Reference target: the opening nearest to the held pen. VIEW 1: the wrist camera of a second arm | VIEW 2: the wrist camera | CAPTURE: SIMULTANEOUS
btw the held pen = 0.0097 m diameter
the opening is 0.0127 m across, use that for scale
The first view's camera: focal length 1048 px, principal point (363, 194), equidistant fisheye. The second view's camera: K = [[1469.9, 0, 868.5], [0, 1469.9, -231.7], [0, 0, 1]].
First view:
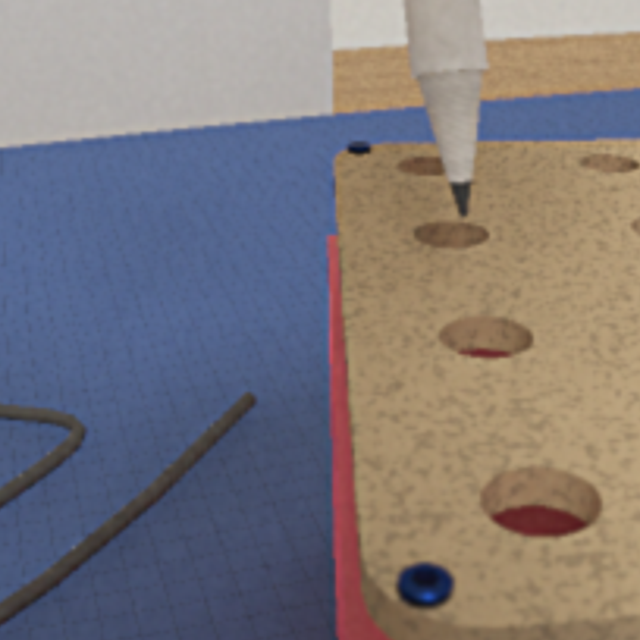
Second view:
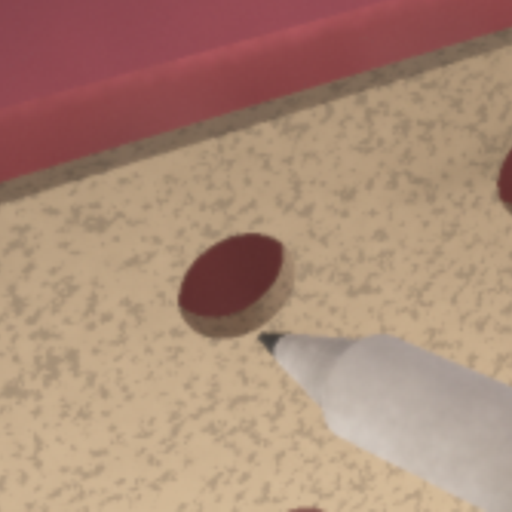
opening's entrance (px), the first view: (486, 336)
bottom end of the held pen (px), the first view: (463, 217)
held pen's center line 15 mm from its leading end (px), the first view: (452, 98)
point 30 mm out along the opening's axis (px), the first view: (495, 118)
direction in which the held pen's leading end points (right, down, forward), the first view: [0.10, 1.00, 0.01]
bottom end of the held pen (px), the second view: (262, 336)
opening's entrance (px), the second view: (238, 286)
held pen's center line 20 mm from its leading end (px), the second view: (379, 391)
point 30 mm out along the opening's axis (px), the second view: (313, 426)
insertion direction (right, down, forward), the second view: [-0.58, -0.18, 0.79]
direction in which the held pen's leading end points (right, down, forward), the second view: [-0.81, -0.03, 0.59]
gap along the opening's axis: 18 mm
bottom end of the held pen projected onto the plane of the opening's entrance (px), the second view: (222, 261)
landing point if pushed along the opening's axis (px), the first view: (459, 341)
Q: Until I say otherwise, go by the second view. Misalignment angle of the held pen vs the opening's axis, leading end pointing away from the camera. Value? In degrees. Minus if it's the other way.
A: 0
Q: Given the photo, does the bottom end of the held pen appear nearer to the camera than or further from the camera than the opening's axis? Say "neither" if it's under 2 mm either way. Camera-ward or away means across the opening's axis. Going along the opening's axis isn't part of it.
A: nearer
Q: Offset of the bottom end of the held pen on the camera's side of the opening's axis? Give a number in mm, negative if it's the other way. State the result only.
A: 4
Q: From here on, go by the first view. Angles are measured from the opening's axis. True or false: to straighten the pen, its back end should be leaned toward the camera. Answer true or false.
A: true
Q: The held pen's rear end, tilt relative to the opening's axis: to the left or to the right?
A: left
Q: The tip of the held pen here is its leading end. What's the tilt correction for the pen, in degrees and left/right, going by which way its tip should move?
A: 7° left
